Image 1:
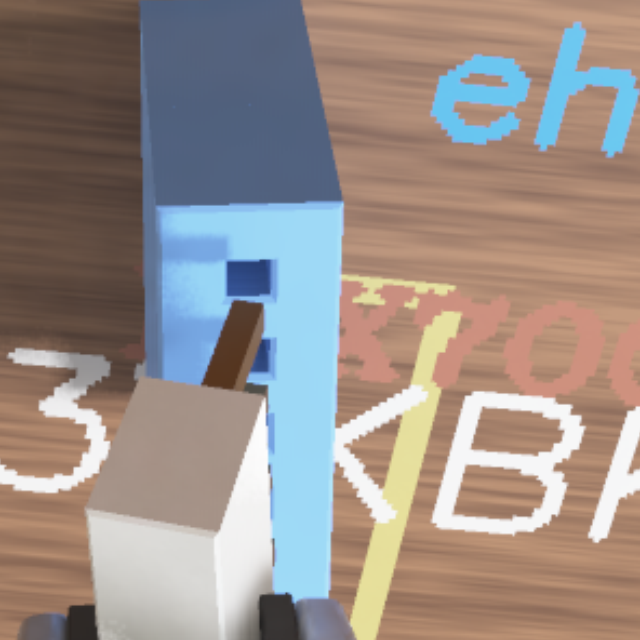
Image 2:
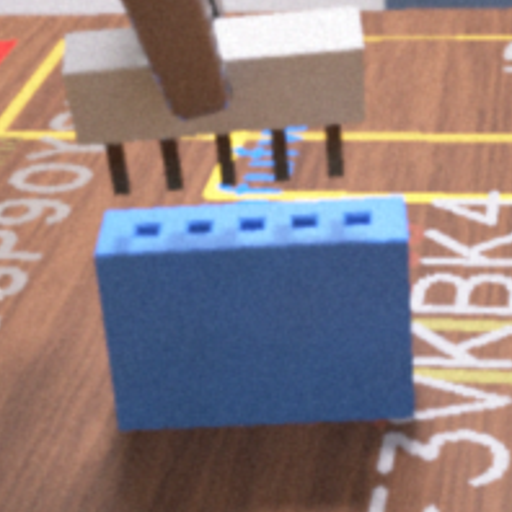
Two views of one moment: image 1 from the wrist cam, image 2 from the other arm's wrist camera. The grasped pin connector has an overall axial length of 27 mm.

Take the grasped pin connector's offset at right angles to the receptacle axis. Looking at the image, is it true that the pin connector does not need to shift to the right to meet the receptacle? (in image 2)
No

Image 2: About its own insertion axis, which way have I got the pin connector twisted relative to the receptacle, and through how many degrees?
Counterclockwise, through 3 degrees.

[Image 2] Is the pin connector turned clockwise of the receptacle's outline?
No.

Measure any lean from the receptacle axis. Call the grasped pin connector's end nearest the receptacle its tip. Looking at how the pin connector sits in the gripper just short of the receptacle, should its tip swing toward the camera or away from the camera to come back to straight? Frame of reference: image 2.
Its tip should swing 18° toward the camera.
